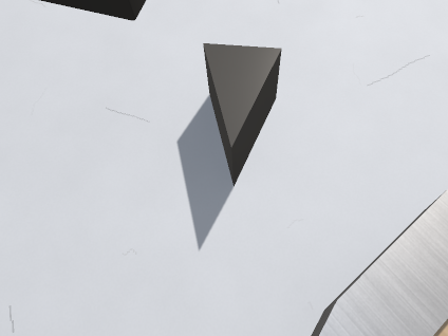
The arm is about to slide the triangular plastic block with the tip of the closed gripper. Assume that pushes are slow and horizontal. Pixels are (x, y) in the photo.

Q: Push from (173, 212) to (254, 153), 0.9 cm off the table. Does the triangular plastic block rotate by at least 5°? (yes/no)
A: yes
